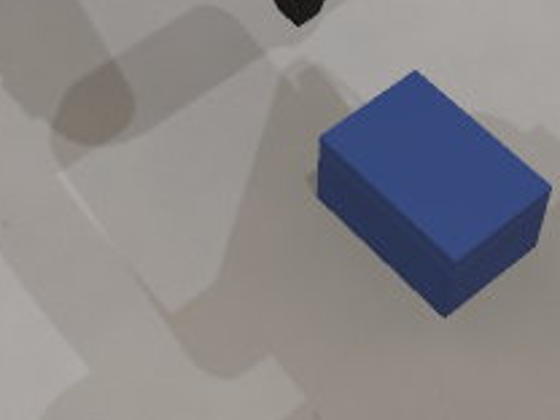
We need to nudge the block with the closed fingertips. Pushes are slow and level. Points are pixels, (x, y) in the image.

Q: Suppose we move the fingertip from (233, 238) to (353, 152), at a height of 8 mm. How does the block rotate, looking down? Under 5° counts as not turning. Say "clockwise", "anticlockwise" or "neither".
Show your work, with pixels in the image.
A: In the image, it goes mostly right.
The center of mass is at (429, 192).
The push's line passes above the center of mass.
Pushing right, above the center of mass, turns it clockwise.
Answer: clockwise
